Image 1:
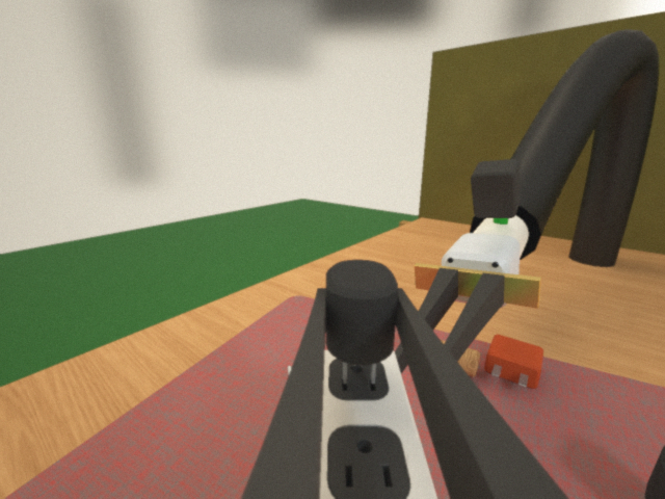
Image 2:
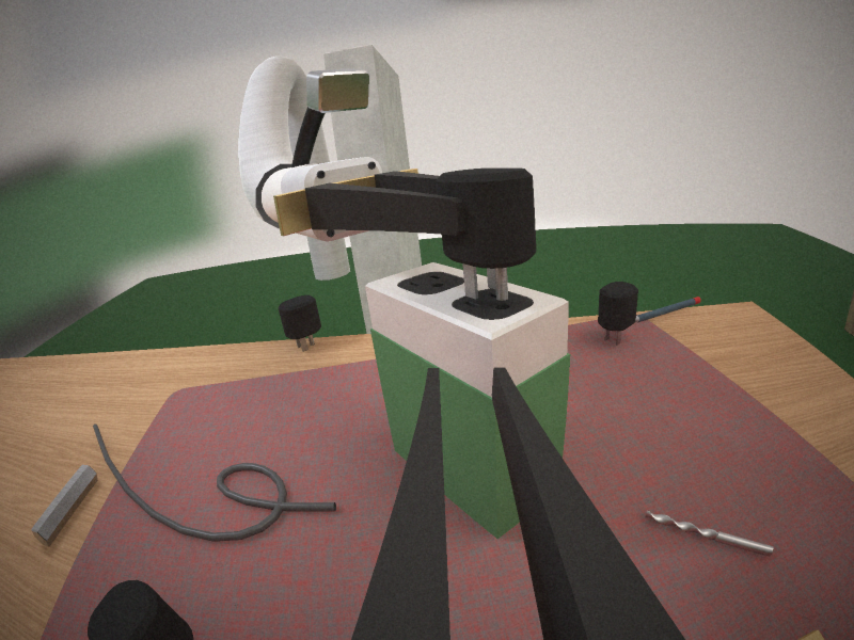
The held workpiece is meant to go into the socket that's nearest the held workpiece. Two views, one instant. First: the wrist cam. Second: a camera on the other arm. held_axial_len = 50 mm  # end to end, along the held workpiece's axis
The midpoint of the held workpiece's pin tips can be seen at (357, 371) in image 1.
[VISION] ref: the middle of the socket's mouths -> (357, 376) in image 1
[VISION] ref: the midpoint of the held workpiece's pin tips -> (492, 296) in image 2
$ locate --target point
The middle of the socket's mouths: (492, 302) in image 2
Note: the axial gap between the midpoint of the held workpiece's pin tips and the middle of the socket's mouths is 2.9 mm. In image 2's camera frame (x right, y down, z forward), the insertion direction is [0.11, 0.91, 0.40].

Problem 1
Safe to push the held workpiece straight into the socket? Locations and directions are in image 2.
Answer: Yes. It's lined up and straight, so guide it straight in.
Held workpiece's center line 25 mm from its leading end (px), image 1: (359, 325)
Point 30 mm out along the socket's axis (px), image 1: (359, 321)
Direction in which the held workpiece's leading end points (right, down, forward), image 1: [0.00, 0.95, 0.32]
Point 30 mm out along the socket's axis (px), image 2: (487, 230)
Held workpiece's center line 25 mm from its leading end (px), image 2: (487, 235)
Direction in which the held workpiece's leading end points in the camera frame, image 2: [0.11, 0.91, 0.40]
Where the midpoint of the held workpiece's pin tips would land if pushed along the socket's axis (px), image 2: (492, 302)
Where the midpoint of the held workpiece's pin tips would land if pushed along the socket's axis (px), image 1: (357, 376)
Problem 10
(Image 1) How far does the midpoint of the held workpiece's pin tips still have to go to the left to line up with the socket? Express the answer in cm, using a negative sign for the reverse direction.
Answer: 0.00
